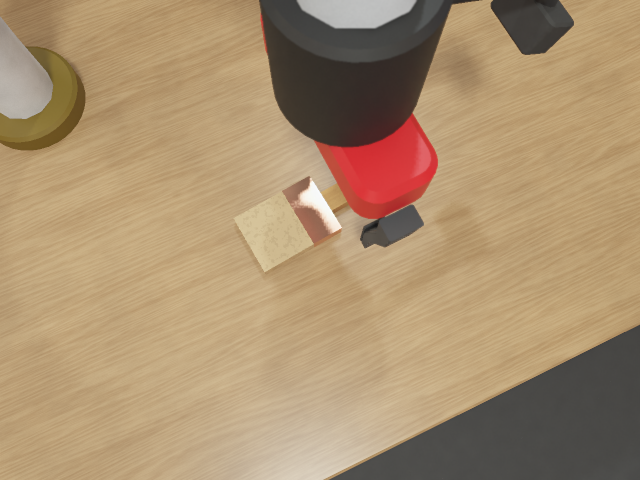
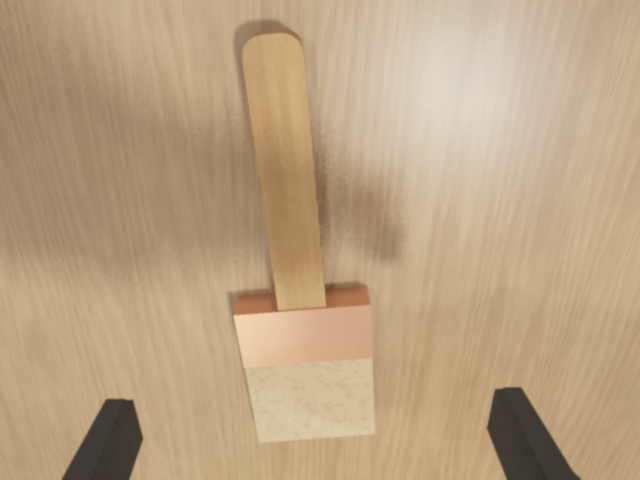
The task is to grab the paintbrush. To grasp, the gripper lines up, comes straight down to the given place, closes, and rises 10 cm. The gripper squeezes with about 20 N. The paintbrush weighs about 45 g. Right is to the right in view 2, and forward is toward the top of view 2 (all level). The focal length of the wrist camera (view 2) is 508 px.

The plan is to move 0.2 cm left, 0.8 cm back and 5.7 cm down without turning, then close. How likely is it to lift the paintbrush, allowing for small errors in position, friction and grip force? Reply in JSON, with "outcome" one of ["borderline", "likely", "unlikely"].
{"outcome": "borderline"}

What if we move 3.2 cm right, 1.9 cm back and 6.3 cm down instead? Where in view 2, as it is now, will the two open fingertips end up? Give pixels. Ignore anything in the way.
[272, 325] and [510, 319]

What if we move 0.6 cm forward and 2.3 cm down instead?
[158, 346] and [470, 338]

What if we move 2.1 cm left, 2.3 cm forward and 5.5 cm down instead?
[111, 244] and [388, 237]

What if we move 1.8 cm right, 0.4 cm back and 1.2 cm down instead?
[213, 394] and [532, 385]

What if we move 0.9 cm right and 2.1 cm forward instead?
[159, 357] and [537, 347]
